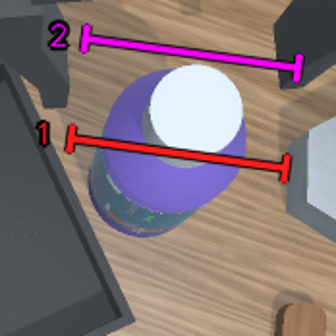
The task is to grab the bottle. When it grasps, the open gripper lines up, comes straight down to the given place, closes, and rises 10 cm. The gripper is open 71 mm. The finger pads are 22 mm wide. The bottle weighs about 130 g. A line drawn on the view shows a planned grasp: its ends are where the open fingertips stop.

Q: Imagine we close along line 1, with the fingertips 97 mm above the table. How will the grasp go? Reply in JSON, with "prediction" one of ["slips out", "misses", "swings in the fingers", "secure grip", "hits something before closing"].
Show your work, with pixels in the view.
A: Open fingertips: [71, 138] and [285, 168]
Way in: clear.
The fingers overlap it by 24 mm from their tips.
Width at the pads: 33 mm
Once gripped, the pads press on it about 30° from head-on.
Weight: about 130 g
Center of mass: [161, 157], 6 mm horizontally from the middle of where it's gripped
The pads can hold that.
Answer: {"prediction": "secure grip"}
